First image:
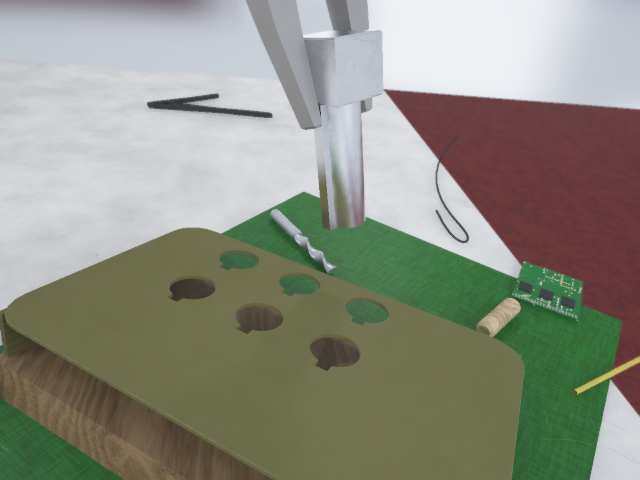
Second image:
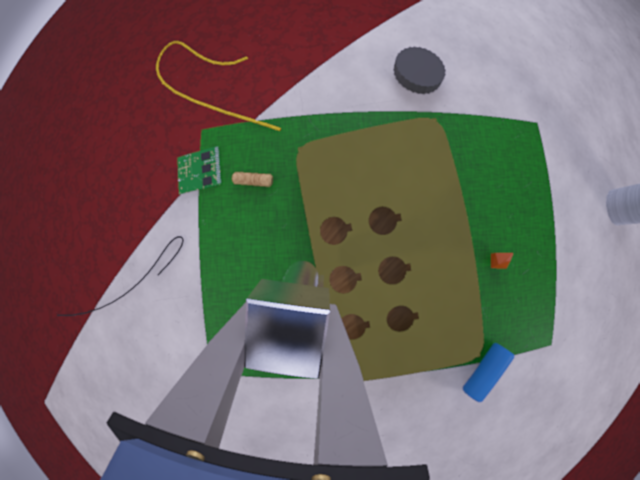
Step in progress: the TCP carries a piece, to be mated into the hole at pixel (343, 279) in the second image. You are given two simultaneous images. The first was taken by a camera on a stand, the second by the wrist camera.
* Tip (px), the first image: (345, 219)
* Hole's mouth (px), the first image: (299, 283)
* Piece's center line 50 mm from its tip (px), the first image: (339, 132)
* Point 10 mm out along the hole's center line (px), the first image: (302, 267)
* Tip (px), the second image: (302, 276)
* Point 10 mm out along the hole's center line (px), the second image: (341, 281)
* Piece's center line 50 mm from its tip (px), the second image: (295, 301)
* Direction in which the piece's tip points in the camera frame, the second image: [0.02, -0.15, 0.99]
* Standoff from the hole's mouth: 36 mm
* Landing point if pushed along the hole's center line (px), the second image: (313, 271)
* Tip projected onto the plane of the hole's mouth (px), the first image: (334, 274)
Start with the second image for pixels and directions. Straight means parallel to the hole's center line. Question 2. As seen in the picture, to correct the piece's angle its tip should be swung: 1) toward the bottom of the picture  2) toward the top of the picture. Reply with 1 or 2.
1
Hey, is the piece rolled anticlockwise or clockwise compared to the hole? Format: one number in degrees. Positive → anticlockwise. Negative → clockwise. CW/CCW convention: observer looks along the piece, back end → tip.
-19
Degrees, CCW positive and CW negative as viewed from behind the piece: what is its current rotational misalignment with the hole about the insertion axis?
-19°
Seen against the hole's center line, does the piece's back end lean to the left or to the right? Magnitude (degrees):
Right, 11°
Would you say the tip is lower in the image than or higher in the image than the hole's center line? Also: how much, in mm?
Higher, 7 mm
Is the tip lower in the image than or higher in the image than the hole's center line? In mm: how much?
Higher, 7 mm
